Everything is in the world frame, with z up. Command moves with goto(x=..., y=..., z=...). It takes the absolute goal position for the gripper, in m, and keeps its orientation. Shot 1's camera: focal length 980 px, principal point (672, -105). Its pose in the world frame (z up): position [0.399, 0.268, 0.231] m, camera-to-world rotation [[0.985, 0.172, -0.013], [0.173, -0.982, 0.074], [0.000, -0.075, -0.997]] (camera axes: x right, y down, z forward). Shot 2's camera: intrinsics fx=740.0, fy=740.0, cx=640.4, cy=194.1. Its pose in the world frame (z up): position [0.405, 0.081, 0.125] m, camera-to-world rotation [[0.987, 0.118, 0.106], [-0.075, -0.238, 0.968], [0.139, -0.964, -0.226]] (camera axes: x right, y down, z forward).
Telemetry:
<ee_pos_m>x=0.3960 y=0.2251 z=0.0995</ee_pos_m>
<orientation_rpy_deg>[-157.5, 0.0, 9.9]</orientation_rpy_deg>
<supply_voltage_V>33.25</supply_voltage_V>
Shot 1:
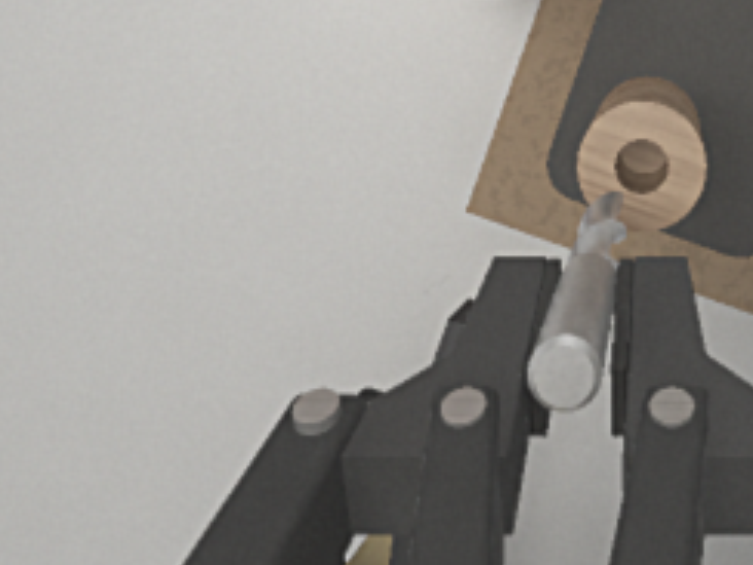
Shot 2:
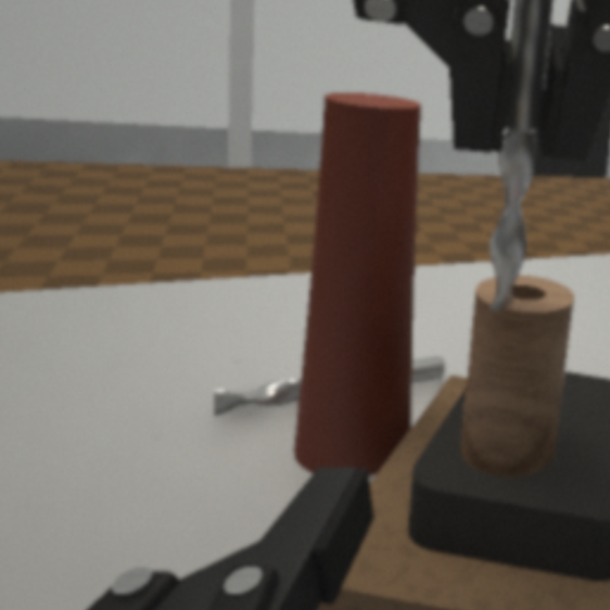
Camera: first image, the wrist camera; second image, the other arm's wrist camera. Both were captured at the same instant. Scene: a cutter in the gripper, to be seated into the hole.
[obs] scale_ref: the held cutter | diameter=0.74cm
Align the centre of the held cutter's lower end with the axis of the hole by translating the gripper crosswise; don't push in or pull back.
goto(x=0.4002, y=0.2331, z=0.0995)

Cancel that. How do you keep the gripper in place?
goto(x=0.3960, y=0.2251, z=0.0995)

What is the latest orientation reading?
[-157.5, 0.0, 9.9]
